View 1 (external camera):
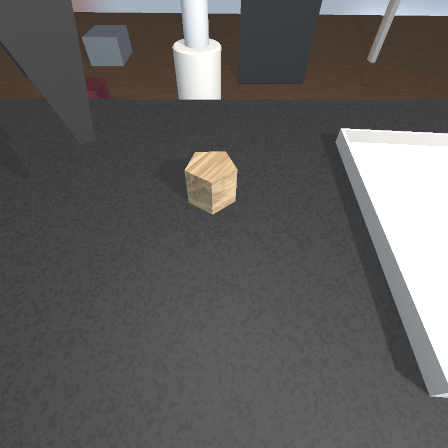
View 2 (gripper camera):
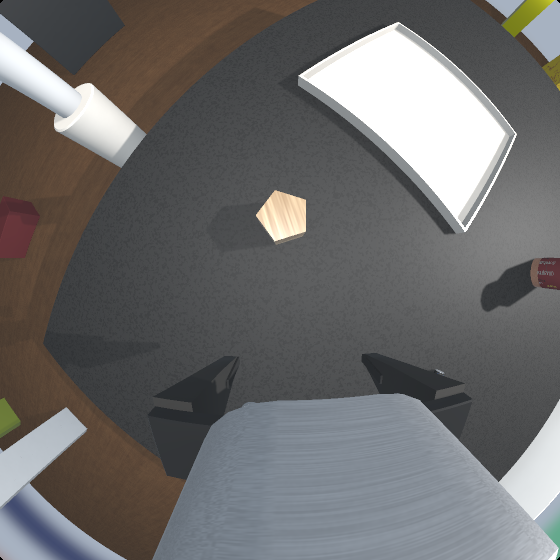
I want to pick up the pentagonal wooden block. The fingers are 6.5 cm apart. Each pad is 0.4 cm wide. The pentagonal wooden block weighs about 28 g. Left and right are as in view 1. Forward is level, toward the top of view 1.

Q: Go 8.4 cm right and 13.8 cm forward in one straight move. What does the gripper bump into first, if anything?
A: Nothing
